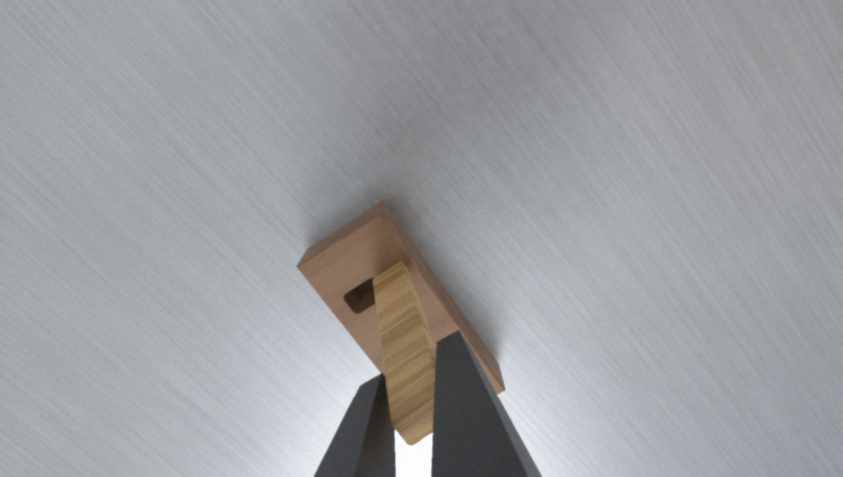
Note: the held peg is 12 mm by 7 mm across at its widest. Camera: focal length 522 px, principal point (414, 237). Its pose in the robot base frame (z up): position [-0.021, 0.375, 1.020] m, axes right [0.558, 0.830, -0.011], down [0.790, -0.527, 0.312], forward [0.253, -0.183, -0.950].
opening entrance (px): (364, 296)
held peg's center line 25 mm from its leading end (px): (398, 305)
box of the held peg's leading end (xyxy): [374, 263, 409, 293]
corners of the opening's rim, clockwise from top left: (341, 296), (373, 276), (388, 295), (356, 315)
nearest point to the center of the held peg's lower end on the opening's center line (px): (364, 297)
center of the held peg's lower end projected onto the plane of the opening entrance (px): (392, 277)
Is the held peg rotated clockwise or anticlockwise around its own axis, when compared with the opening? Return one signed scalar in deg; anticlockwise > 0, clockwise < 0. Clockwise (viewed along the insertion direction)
-2
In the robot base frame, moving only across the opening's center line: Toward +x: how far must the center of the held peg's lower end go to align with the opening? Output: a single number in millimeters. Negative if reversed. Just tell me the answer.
0
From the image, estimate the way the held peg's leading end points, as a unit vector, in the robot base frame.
[-0.01, -0.15, -0.99]
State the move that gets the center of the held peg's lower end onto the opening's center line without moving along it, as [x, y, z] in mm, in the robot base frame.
[0.5, -11.8, 0.0]
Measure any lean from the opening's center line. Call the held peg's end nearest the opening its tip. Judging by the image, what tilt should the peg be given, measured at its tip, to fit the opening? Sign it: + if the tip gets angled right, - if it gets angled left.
7°
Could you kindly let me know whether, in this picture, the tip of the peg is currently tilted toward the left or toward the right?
The tip is tilted toward the left.
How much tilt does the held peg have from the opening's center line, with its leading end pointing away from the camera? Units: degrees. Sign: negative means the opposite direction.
6
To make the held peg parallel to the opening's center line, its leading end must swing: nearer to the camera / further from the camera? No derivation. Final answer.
nearer
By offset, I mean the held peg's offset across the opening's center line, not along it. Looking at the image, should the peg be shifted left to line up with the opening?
Yes
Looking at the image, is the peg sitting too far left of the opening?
No
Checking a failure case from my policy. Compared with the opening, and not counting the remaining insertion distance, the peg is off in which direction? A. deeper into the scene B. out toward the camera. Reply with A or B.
B
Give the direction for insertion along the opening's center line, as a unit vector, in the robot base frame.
[0.00, 0.00, -1.00]
